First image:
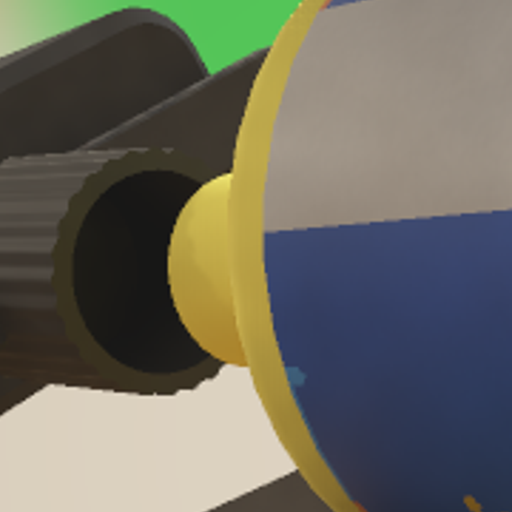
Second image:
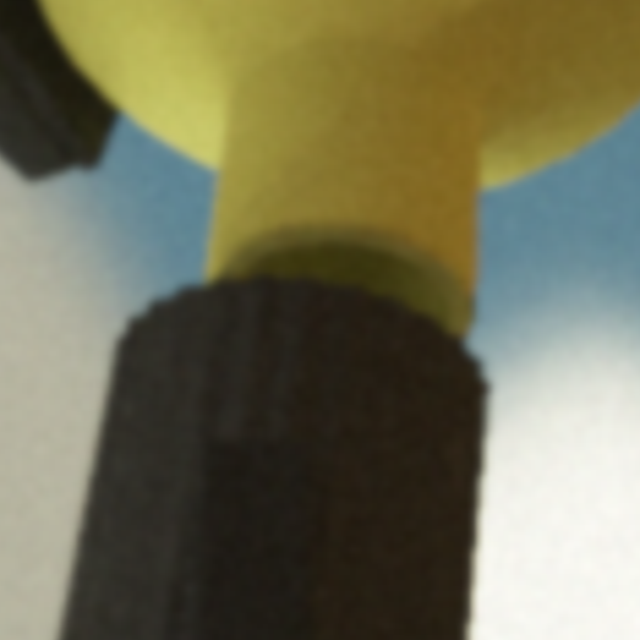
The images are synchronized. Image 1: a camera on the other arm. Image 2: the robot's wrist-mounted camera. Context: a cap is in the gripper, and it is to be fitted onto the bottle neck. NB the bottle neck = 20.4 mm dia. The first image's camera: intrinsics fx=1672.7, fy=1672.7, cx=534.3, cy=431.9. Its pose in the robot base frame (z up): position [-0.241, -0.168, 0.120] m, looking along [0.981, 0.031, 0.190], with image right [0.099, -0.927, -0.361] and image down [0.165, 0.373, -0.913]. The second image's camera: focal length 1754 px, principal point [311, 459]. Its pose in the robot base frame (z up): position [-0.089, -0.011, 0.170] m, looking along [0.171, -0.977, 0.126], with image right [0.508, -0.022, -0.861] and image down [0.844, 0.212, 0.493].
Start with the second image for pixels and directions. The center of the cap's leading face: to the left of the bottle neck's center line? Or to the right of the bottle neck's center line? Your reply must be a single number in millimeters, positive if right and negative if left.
-2.2
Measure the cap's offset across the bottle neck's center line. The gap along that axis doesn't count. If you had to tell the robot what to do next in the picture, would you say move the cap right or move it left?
I'd say move it right.
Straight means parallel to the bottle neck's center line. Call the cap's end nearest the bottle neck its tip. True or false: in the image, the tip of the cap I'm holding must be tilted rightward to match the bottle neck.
False
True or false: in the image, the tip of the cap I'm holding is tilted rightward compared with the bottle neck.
True
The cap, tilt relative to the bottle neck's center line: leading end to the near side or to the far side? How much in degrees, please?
3° to the near side
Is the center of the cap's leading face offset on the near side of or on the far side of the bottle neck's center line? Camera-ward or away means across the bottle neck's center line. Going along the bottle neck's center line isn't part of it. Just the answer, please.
Near side
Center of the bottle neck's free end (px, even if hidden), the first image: [247, 270]
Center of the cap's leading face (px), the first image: [162, 272]
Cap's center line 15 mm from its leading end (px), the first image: [88, 270]
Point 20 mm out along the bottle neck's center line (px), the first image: [138, 278]
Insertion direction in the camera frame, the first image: [0.73, 0.02, -0.68]
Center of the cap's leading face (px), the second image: [301, 383]
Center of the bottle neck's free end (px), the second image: [338, 312]
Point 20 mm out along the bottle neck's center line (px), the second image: [319, 548]
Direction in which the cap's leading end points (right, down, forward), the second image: [0.11, -0.87, 0.48]
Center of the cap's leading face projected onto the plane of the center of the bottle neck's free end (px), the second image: [311, 279]
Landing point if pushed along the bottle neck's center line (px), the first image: [214, 269]
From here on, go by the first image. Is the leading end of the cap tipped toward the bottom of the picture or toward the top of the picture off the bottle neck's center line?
Down
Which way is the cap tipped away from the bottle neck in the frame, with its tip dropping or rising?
dropping
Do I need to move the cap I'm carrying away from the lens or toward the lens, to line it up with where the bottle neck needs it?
I need to move it away from the lens.
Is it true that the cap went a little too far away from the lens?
No
